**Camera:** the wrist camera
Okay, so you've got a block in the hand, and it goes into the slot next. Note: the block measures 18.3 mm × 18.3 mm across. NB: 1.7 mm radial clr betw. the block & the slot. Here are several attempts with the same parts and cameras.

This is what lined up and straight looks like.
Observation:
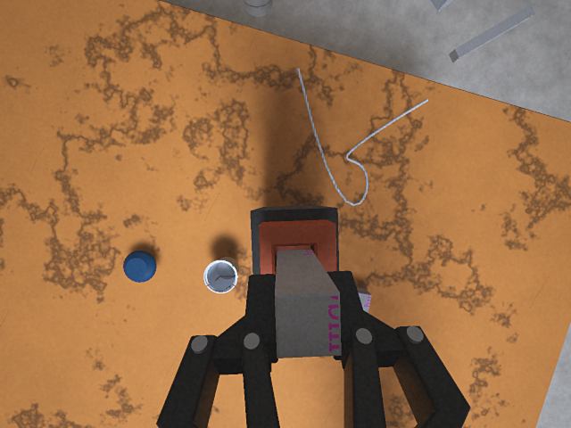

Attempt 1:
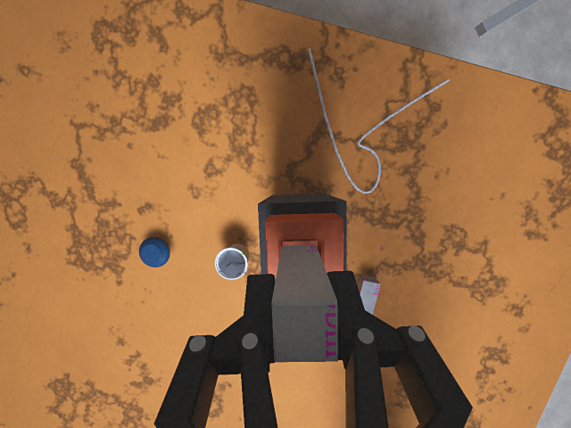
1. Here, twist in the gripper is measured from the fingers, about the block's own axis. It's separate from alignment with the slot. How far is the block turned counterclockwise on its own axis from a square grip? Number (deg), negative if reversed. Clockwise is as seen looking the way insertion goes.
0
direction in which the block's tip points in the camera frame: [0.03, -0.13, 0.99]

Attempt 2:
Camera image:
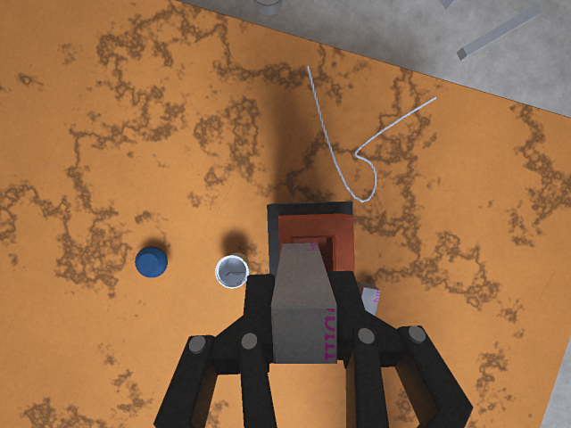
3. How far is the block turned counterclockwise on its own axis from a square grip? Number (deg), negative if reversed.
0
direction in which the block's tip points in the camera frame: [0.04, -0.16, 0.99]

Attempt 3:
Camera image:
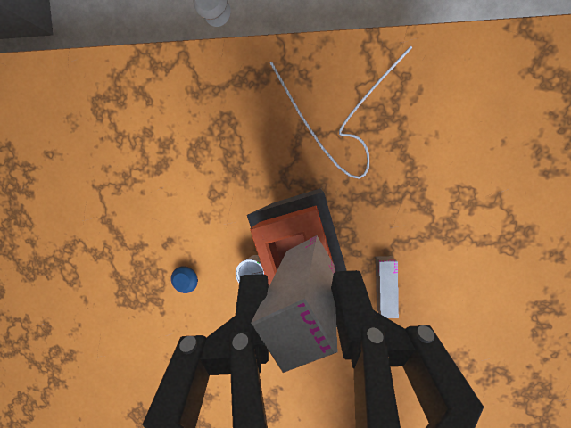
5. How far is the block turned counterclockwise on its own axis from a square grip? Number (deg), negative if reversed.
29
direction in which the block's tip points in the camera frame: [0.17, -0.19, 0.97]

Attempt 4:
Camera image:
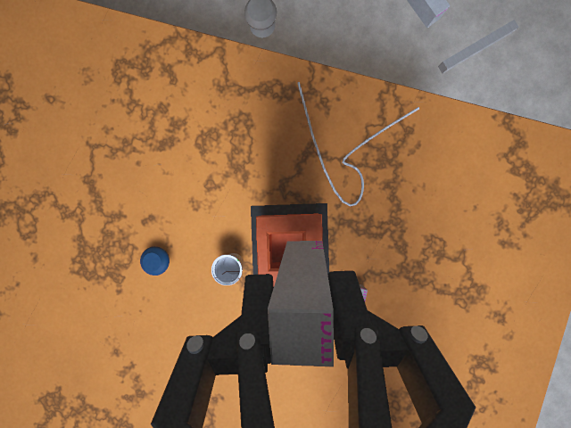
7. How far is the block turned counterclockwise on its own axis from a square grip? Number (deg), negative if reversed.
1
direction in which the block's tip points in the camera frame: [0.10, -0.20, 0.98]

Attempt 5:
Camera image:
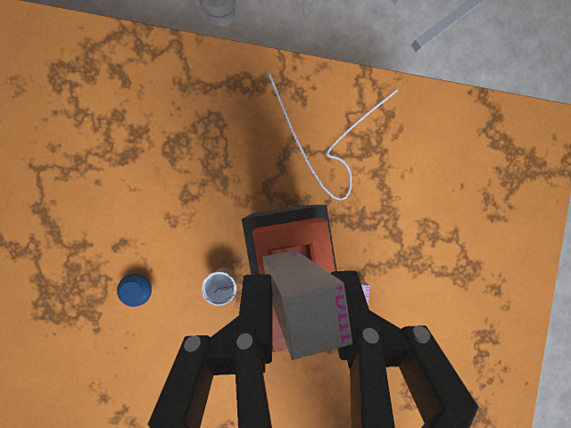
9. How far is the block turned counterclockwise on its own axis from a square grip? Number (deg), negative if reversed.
7
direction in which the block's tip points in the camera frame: [-0.18, 0.00, 0.98]

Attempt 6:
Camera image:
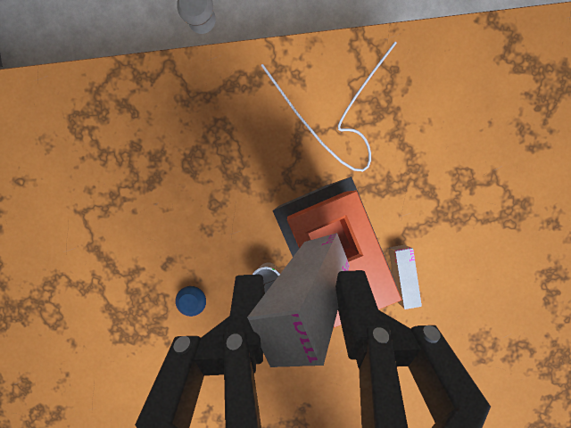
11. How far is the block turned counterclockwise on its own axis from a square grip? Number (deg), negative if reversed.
22
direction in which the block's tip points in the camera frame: [0.35, -0.27, 0.90]

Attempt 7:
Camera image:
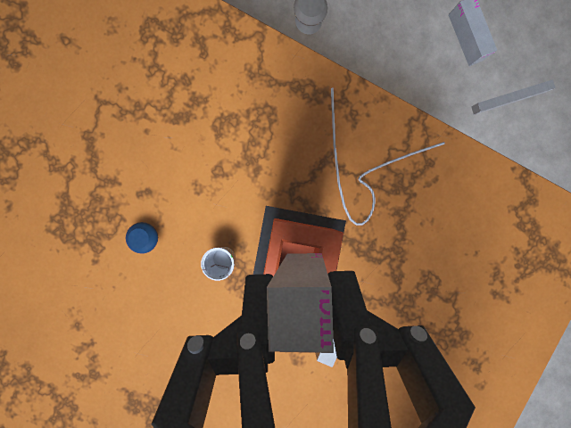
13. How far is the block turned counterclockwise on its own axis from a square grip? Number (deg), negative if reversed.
0
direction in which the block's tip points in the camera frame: [0.10, 0.01, 0.99]
